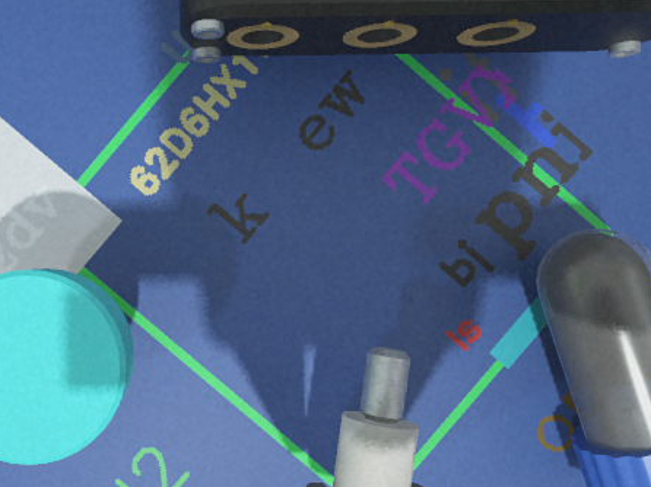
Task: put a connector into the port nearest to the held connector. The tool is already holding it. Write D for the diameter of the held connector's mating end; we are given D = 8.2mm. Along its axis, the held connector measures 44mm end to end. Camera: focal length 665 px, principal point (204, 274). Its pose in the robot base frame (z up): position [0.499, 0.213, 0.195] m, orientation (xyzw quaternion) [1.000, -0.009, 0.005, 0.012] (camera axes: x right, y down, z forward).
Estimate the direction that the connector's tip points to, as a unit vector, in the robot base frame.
[0.15, 0.99, -0.03]
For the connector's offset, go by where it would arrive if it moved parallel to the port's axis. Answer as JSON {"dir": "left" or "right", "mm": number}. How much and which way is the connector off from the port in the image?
{"dir": "right", "mm": 1}
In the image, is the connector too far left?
No
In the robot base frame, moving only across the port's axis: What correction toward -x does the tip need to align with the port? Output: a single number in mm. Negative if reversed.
1
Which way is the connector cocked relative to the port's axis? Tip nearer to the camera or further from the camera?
further
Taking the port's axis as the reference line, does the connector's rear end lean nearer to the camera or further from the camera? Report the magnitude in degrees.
4 deg nearer
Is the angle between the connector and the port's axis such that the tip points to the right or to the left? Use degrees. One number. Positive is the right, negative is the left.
8
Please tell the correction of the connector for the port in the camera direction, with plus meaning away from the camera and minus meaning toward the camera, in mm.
+2 mm
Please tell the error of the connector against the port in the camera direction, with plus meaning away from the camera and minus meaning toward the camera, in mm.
-2 mm
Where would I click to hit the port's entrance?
(379, 35)
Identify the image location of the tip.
(389, 349)
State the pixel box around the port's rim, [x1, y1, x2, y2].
[357, 28, 401, 42]
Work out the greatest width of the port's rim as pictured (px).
45
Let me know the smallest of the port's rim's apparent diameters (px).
14
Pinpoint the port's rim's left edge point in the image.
(357, 37)
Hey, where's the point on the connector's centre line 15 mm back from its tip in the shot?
(379, 424)
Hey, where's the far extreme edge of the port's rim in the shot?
(379, 42)
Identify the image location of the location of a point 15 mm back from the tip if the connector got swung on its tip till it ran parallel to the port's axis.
(390, 425)
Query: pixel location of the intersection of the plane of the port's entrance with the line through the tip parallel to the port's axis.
(386, 31)
